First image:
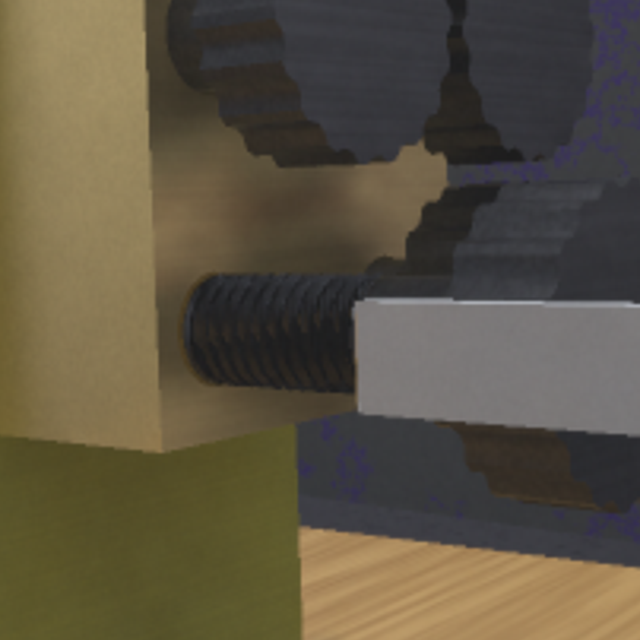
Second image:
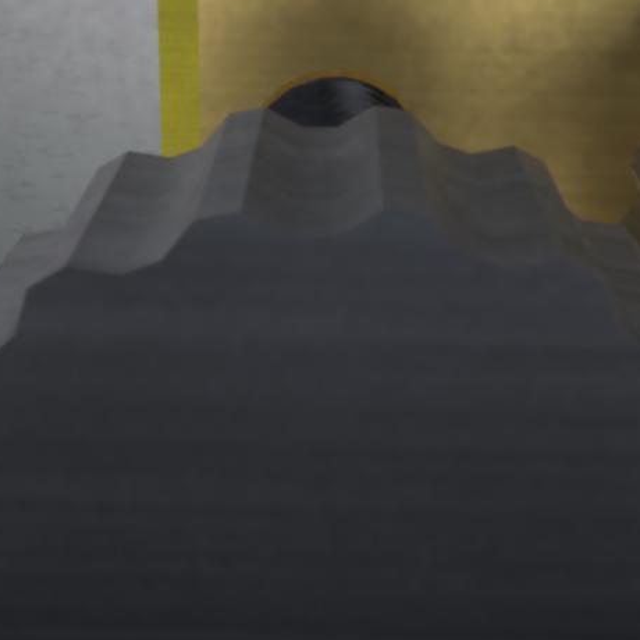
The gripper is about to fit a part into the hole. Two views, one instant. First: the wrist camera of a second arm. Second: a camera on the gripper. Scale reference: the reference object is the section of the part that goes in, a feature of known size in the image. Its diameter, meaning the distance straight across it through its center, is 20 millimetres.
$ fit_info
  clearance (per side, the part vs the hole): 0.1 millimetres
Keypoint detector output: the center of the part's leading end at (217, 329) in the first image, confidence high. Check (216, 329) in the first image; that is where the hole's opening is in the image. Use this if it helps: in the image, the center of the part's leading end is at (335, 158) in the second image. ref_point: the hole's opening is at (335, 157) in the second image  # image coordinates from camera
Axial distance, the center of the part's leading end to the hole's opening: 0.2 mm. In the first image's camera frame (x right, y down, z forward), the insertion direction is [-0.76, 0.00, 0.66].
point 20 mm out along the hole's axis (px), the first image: (306, 332)
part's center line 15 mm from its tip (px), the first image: (283, 331)
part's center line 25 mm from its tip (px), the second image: (333, 244)
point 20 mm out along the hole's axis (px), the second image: (333, 223)
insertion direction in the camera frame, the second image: [0.01, -0.36, 0.93]
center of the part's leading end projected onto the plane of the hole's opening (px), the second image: (335, 157)
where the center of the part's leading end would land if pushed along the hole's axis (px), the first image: (216, 329)
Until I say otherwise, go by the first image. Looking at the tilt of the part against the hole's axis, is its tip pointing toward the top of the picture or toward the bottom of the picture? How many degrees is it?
0 degrees
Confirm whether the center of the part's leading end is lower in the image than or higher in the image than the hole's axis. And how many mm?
0 mm
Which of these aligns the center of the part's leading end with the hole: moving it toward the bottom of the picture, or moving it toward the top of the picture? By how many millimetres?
0 mm
